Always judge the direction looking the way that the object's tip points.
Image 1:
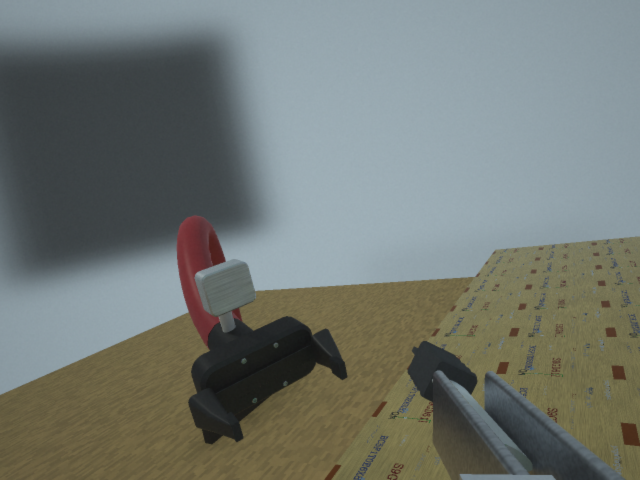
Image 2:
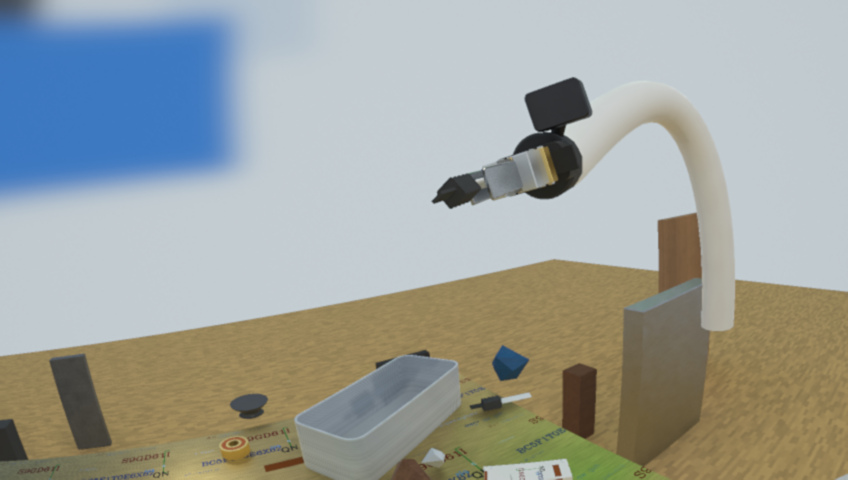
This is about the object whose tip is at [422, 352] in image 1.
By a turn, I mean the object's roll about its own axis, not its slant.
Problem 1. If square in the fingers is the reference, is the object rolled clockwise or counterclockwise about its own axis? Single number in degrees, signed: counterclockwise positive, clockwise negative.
-26
